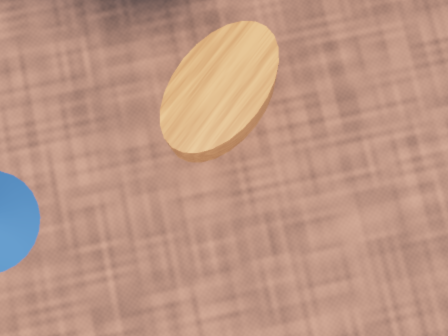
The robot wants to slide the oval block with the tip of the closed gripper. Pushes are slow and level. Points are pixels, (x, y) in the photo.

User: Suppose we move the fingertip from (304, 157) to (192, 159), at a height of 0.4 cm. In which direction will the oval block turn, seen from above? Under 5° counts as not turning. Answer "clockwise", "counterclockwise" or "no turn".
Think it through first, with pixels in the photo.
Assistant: In the photo, it goes mostly left.
The center of mass is at (220, 93). Projected to the push's height, it's at (221, 99).
The push's line passes below the center of mass.
Pushing left, below the center of mass, turns it clockwise.
Answer: clockwise
